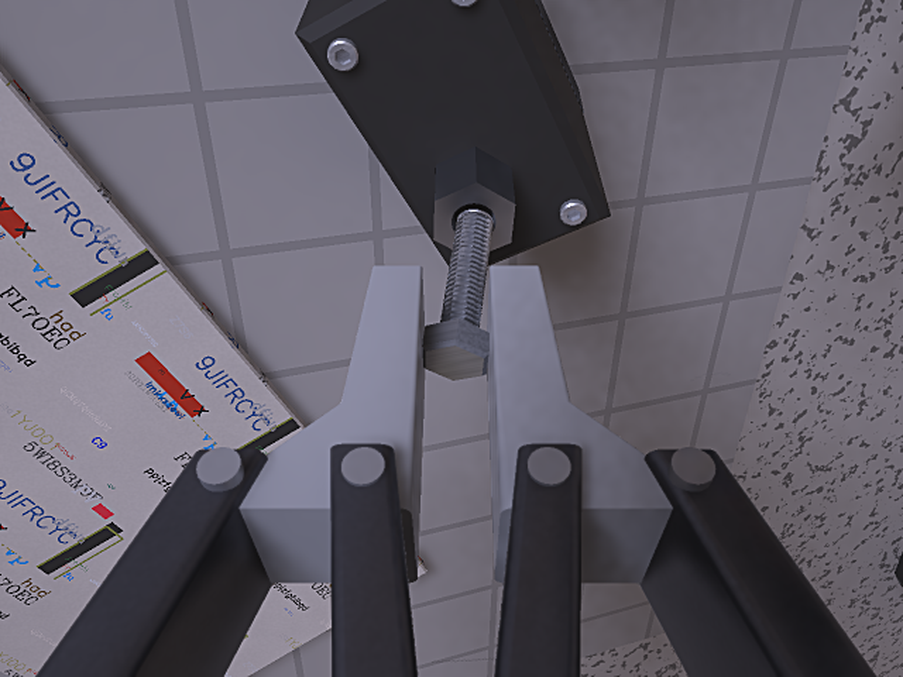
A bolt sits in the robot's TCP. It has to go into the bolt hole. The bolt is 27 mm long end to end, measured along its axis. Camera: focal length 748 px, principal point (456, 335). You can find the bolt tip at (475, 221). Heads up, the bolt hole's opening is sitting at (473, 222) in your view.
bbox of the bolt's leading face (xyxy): [457, 208, 493, 233]
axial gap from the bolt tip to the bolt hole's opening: 0.9 mm
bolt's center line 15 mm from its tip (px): (464, 295)
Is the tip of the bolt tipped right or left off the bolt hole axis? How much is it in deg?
8 degrees right
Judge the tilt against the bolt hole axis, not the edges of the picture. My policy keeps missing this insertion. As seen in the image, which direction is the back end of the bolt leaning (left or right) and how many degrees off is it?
Left, 8 degrees
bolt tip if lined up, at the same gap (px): (473, 225)
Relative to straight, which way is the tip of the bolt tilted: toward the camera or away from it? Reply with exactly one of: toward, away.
toward
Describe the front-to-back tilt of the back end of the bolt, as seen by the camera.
Leaning away from the camera
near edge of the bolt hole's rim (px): (473, 203)
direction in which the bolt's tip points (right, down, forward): [0.12, -0.82, 0.56]
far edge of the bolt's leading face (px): (476, 233)
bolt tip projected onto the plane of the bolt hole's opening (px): (475, 218)
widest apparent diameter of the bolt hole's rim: 45 px
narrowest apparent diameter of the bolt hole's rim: 37 px
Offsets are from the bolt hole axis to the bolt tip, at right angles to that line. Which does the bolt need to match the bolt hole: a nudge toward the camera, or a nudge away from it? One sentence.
It needs a nudge away from the camera.
